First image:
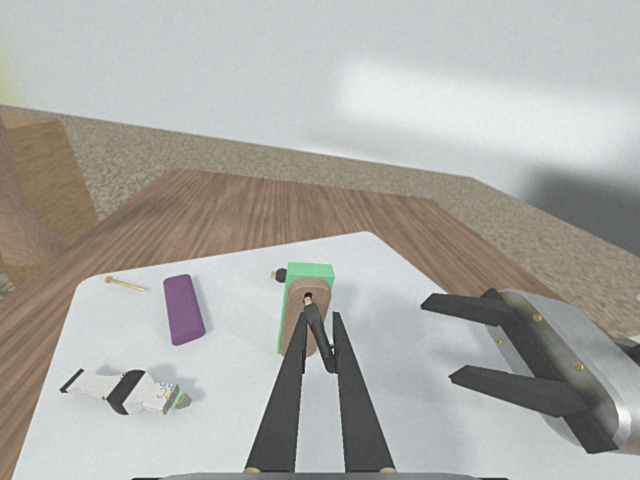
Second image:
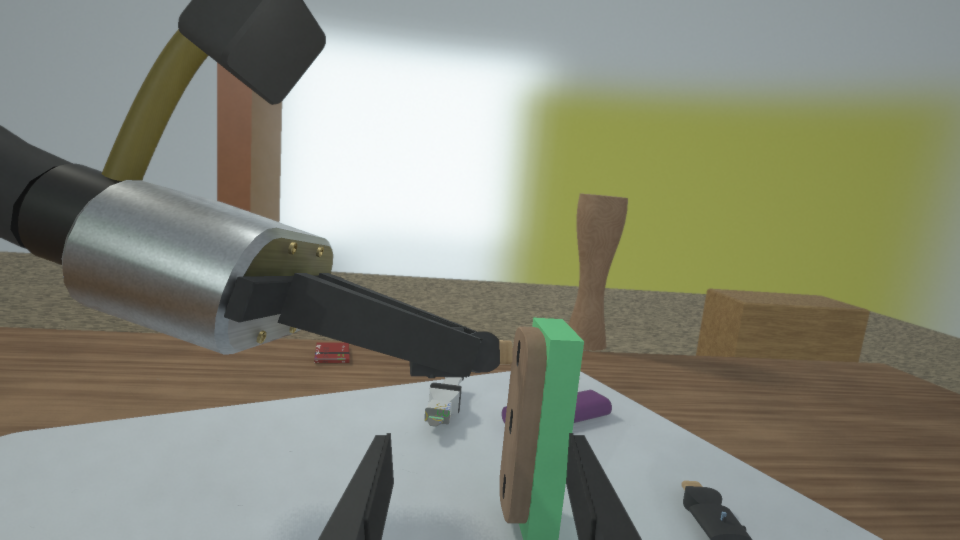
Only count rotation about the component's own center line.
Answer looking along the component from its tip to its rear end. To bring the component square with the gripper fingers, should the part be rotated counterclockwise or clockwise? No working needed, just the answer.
Counterclockwise

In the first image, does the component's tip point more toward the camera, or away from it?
Away
